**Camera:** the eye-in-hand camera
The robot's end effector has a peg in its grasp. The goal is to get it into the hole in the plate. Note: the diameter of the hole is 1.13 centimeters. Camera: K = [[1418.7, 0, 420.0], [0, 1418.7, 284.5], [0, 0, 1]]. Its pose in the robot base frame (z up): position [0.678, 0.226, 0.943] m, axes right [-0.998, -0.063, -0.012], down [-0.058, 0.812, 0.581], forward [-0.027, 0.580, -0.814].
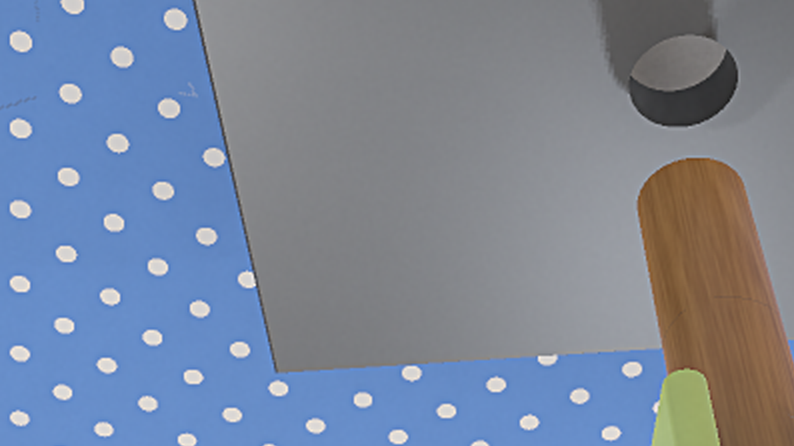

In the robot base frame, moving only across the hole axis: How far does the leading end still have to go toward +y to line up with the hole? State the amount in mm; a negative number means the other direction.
-7

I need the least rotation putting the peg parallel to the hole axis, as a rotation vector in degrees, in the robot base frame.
[0, 0, 0]

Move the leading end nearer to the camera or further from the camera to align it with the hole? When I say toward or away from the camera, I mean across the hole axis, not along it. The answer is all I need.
nearer

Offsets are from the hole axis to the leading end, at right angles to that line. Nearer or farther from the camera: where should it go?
nearer

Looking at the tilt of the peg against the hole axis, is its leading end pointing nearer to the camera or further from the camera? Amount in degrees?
0 degrees

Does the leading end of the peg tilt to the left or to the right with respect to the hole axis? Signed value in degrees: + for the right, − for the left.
0

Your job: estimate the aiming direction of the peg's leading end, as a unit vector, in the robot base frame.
[0.01, -0.10, -1.00]

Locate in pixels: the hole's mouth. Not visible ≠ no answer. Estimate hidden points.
(683, 82)

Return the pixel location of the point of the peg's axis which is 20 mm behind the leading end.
(722, 337)

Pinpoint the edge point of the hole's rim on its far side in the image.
(693, 125)

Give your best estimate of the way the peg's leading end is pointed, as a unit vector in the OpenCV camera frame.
[0.00, -0.66, 0.75]

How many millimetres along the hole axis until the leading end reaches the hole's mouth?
11 mm

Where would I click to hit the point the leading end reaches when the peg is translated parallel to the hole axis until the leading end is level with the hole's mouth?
(676, 135)

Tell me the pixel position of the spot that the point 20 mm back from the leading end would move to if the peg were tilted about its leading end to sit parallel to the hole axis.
(722, 337)

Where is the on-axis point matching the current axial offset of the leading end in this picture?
(699, 146)
